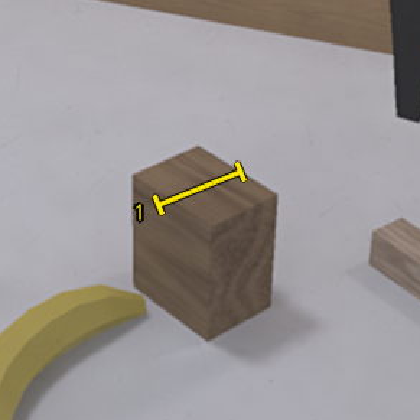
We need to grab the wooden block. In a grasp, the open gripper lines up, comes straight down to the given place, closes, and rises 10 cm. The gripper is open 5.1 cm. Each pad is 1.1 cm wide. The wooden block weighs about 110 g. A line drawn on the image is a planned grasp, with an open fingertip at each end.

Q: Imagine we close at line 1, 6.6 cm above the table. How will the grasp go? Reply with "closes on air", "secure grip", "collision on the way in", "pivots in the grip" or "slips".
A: secure grip
